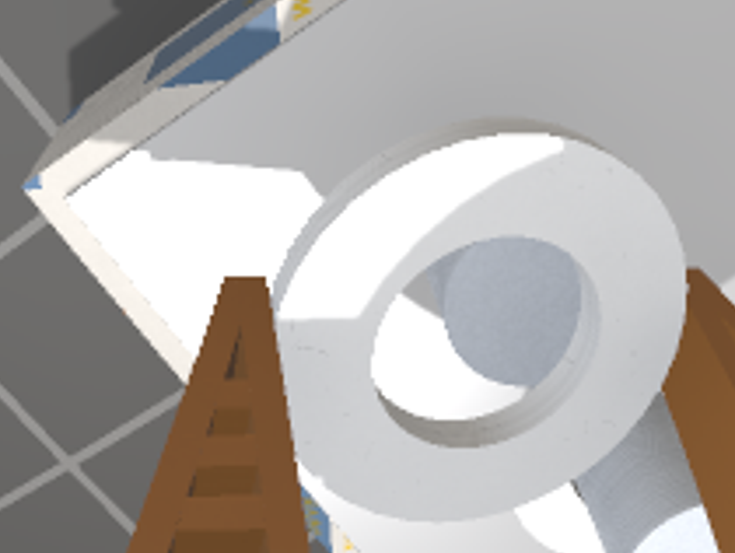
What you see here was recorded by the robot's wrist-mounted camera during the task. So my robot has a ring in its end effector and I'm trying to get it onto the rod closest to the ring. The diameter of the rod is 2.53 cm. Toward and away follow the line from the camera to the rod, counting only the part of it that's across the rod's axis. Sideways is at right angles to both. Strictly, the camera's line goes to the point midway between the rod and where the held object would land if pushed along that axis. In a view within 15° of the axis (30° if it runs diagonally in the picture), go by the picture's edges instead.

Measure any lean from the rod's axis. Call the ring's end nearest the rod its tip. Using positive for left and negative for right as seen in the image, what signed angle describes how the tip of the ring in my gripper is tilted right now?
5.6°
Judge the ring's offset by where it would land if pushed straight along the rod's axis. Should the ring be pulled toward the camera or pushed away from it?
pushed
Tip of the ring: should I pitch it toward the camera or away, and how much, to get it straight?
Away, 5.4°
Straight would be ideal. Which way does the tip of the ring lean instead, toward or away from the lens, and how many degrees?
Toward the lens, 5.4°
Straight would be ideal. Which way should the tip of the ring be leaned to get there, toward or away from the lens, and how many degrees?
Away from the lens, 5.4°
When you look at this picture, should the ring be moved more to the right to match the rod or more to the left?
right
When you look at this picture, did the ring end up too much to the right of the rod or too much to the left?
left
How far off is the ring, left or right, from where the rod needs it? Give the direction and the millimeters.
8.1 mm left
